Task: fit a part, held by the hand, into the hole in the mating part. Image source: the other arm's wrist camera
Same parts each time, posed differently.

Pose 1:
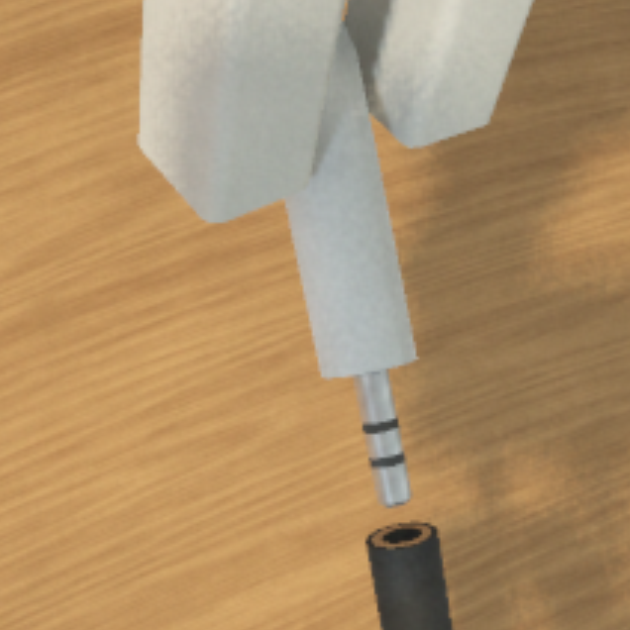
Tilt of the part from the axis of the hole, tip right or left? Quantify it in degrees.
right, 2°
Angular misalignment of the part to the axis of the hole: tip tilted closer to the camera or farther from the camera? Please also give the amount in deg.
closer, 6°
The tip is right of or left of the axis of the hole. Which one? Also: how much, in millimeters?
0.0 mm

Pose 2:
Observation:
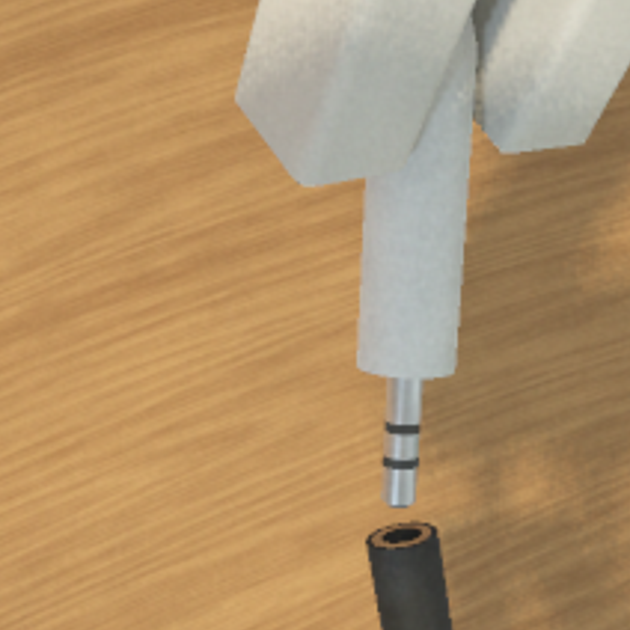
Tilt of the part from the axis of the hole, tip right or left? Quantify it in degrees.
left, 12°
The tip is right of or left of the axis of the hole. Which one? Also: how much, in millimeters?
right, 0.2 mm

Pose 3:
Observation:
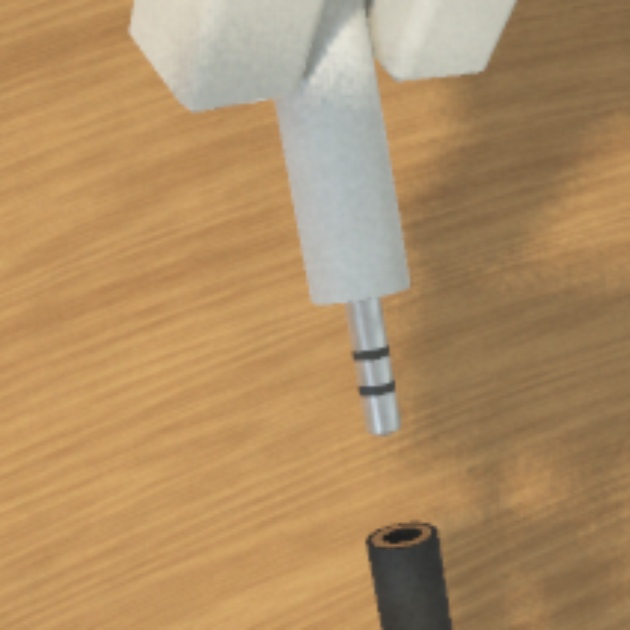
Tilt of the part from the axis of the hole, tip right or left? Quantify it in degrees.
0°
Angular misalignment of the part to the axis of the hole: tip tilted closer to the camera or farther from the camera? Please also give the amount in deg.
0°
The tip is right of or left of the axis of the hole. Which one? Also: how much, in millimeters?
0.0 mm
